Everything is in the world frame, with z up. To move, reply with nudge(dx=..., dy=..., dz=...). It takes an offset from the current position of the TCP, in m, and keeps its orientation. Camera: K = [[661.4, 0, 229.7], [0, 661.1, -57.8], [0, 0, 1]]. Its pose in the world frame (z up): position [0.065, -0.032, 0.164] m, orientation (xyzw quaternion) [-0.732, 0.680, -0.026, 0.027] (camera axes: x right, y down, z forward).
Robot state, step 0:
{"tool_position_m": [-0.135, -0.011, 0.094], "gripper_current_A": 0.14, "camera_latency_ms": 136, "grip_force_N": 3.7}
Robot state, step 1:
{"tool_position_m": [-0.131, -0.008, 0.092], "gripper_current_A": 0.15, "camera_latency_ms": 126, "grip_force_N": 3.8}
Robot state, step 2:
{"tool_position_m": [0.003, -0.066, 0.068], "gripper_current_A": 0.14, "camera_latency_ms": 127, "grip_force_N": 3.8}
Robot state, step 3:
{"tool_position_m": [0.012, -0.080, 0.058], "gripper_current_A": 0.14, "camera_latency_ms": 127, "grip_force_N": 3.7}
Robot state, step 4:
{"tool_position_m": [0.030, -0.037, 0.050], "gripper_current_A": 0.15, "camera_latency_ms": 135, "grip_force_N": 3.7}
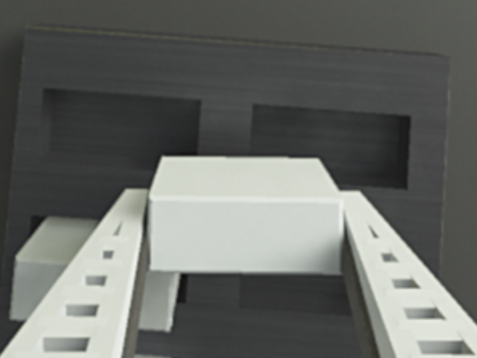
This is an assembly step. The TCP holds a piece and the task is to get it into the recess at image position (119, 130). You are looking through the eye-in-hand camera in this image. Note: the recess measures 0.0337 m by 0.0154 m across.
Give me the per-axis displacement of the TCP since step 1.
[0.161, -0.029, -0.042]
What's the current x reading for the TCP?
0.030 m
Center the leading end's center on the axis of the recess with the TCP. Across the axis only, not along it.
nudge(dx=0.006, dy=0.026, dz=0.000)
